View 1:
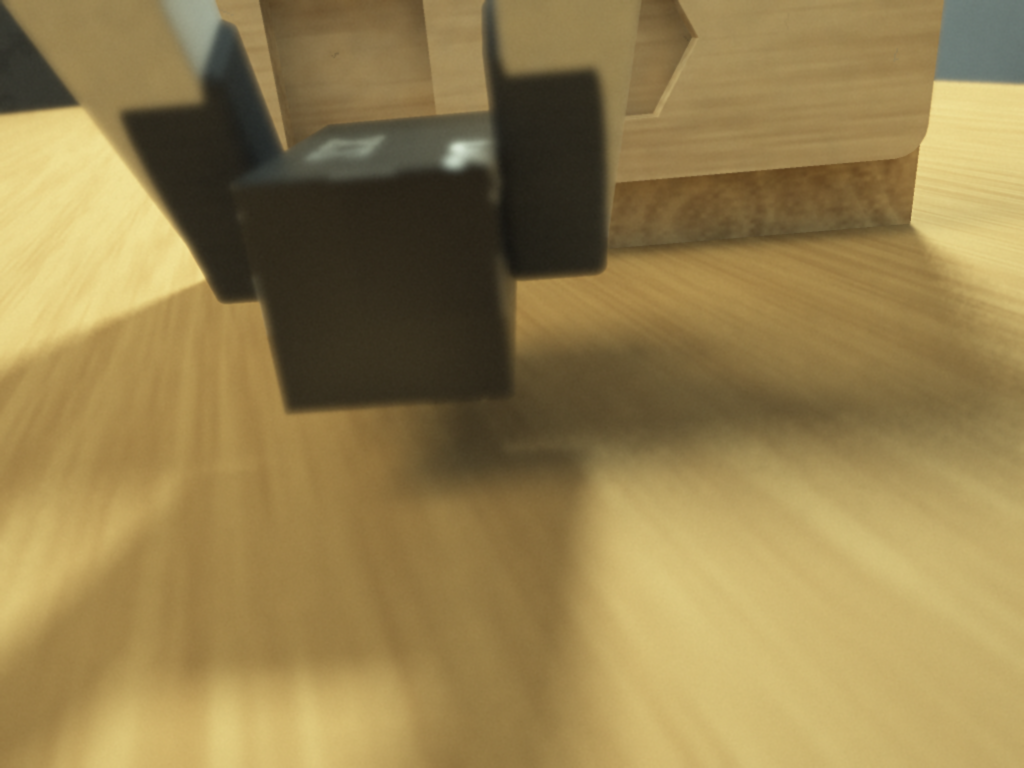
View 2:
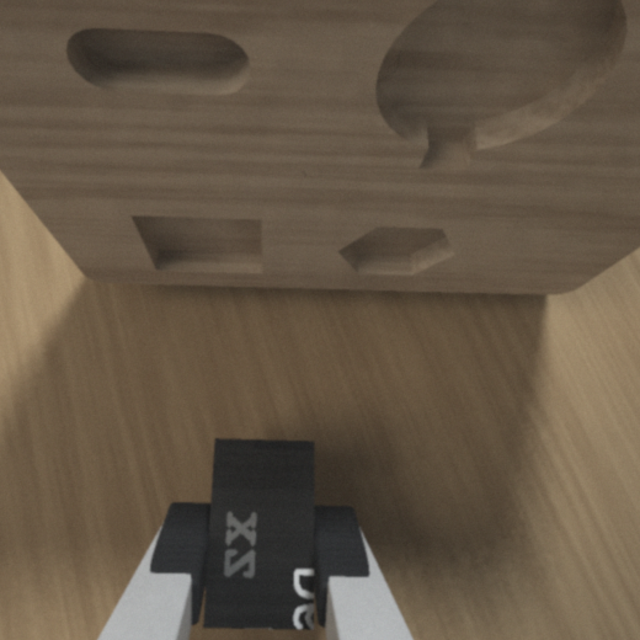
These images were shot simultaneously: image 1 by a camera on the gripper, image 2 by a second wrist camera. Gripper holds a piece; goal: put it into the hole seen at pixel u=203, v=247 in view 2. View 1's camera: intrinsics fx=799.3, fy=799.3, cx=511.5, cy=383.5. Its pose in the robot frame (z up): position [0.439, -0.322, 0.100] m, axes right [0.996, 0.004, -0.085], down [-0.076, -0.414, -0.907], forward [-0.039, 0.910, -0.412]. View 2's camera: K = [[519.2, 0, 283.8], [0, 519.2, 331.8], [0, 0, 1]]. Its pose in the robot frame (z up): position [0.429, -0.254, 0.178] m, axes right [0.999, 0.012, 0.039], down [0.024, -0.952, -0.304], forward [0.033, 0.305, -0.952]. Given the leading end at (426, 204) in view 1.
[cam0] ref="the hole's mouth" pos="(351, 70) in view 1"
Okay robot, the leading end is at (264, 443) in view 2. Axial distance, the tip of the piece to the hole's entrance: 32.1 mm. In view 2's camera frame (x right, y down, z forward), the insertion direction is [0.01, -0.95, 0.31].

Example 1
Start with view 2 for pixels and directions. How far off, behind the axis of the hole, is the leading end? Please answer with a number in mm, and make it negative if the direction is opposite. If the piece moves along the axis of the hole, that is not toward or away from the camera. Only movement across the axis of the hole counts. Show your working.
Leading end at (264, 443), hole at (203, 247)
Gap along the axis ≈ 32.1 mm
Pushed straight in, it lands at (268, 276)
Its miss has a component of 24.7 px away from the viewer
Scale that way ≈ 2.33 px/mm
Offset = 24.7 / 2.33 = 10.6 mm
So: 10.6

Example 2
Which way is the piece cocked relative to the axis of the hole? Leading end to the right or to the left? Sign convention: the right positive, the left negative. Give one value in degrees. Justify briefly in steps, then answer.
Leading end at (264, 443)
20 mm back along its center line: (260, 567)
If it were straight, that would be at (261, 567)
The difference has a component of 1.1 px to the left
At about 6.07 px/mm, that's 1.1 / 6.07 = 0.2 mm
Its rear end leans asin(0.2 / 20) = 1° that way, so its leading end points to the right
So: 1

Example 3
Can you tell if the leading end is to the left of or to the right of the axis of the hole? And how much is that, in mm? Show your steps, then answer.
Leading end at (264, 443), hole at (203, 247)
Gap along the axis ≈ 32.1 mm
Pushed straight in, it lands at (268, 276)
Its miss has a component of 66.0 px to the right
Scale that way ≈ 5.46 px/mm
Offset = 66.0 / 5.46 = 12.1 mm
So: right, 12.1 mm

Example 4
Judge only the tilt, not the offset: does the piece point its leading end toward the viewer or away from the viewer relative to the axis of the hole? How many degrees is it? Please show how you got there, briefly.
If it were straight, the piece would be seen about 84° from end-on
It's seen about 85° from end-on
Its rear end leans 85 - 84 = 1° away from the viewer, so its leading end points toward the viewer
So: toward, 1°
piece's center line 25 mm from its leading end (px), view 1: (386, 286)
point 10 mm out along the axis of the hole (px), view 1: (335, 75)
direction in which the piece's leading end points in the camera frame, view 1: [0.01, -0.43, 0.90]
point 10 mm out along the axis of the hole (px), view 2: (200, 301)
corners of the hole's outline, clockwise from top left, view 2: (130, 215), (261, 219), (261, 273), (156, 270)
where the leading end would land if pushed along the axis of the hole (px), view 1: (450, 153)

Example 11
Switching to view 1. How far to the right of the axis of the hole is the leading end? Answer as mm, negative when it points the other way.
12.3

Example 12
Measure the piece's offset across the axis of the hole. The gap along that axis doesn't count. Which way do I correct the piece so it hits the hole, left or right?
left

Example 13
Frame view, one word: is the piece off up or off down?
down

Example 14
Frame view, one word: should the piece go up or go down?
up

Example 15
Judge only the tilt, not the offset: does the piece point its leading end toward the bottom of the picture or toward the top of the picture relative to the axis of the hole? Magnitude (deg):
up, 1°
